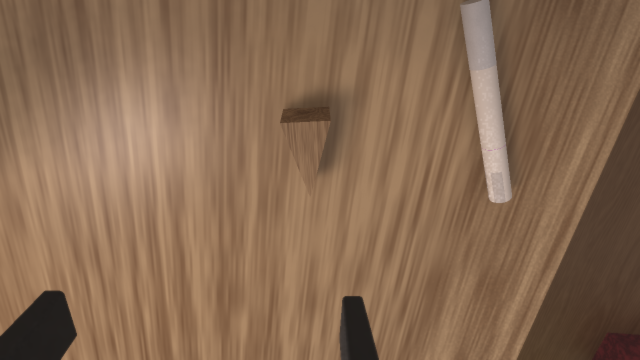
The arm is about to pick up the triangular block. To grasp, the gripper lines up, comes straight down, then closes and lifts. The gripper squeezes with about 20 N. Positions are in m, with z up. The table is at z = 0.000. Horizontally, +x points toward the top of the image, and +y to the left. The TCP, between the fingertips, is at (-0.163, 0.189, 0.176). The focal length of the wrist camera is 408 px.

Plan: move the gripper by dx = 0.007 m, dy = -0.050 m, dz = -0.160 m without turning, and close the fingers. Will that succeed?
Yes.

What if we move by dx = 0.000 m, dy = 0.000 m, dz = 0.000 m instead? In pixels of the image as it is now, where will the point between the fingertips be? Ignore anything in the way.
(207, 316)

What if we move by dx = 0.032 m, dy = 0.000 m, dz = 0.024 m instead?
(165, 289)

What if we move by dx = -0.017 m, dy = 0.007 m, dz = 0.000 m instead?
(190, 355)

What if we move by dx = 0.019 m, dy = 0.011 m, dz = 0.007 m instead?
(154, 286)

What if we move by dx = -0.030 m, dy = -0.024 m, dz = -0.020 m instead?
(289, 335)

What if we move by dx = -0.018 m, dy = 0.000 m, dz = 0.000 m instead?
(213, 356)
